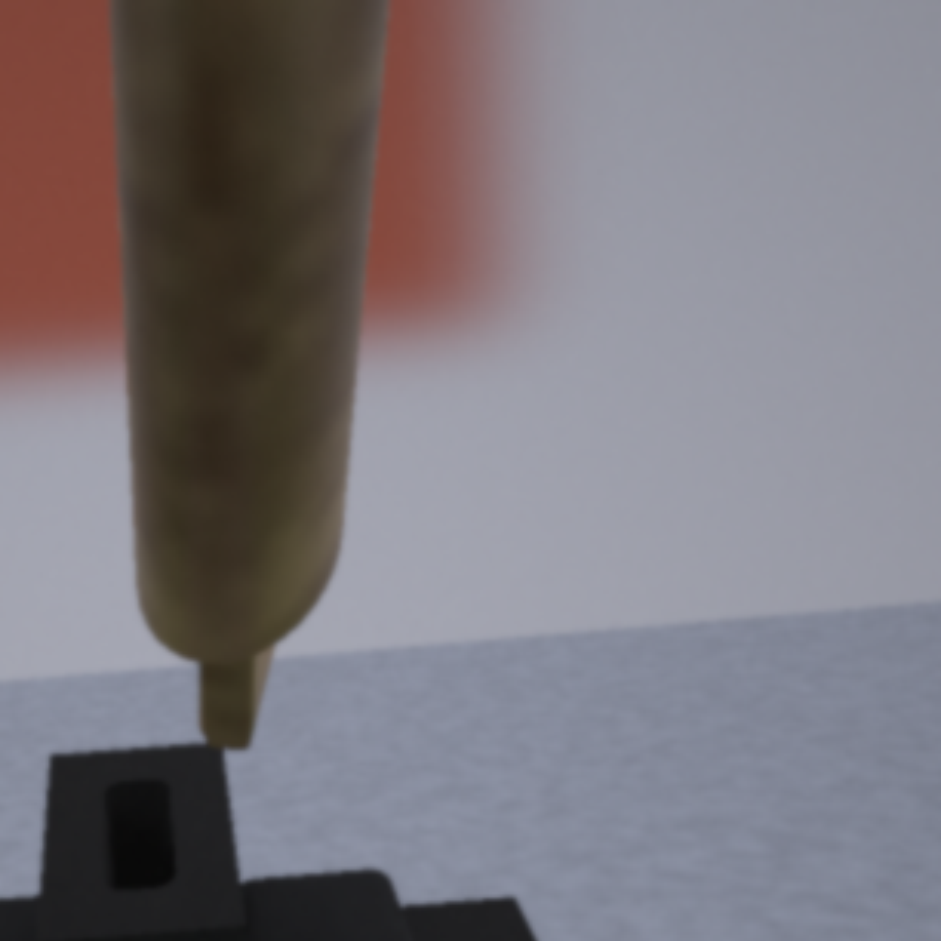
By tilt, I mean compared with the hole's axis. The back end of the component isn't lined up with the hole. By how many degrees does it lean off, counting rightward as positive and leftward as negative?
+3°
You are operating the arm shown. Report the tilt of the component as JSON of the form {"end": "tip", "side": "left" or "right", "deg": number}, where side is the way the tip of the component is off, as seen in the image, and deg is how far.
{"end": "tip", "side": "left", "deg": 3}
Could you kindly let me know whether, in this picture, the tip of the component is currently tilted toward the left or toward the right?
The tip is tilted toward the left.
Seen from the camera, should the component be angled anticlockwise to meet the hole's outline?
Yes
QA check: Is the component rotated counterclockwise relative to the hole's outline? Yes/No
No
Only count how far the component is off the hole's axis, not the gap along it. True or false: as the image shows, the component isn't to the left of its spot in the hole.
True
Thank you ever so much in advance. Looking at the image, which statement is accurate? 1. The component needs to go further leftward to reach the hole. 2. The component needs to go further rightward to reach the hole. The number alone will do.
1
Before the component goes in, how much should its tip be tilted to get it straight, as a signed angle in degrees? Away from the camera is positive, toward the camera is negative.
-8°
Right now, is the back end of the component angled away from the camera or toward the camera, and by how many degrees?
Toward the camera, 8 degrees
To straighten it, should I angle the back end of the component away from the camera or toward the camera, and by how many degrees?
Away from the camera, 8 degrees
